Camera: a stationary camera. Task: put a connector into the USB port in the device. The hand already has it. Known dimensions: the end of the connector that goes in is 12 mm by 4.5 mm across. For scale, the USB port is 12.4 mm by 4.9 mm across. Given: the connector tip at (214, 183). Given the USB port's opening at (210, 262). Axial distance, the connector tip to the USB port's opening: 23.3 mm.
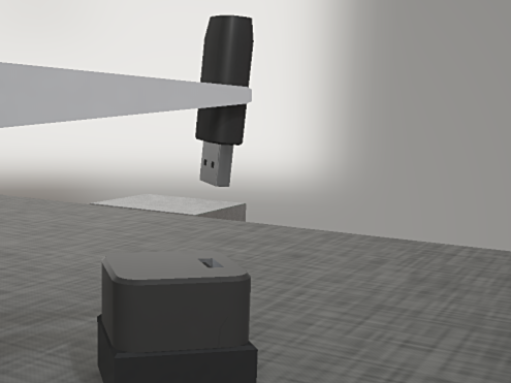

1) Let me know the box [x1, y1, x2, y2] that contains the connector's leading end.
[199, 180, 229, 187]

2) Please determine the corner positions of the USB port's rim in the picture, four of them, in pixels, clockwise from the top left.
(197, 258), (212, 258), (224, 267), (207, 267)

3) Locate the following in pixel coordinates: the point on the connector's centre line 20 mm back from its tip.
(221, 113)

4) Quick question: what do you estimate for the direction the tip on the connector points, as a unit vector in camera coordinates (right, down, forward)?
[-0.09, 0.97, 0.22]

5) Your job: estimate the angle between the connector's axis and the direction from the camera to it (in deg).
83

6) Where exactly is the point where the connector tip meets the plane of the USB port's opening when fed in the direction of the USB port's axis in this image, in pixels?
(212, 262)

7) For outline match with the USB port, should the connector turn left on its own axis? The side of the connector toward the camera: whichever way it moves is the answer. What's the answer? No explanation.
Yes

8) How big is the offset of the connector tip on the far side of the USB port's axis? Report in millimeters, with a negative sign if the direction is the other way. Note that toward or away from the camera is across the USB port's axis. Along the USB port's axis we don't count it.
1

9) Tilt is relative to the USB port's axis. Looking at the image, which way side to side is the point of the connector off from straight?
Left

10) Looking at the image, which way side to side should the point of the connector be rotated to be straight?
Right

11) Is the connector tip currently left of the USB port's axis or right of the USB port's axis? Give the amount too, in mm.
0 mm

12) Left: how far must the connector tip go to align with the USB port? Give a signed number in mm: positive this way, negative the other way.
0

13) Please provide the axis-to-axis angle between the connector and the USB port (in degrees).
4
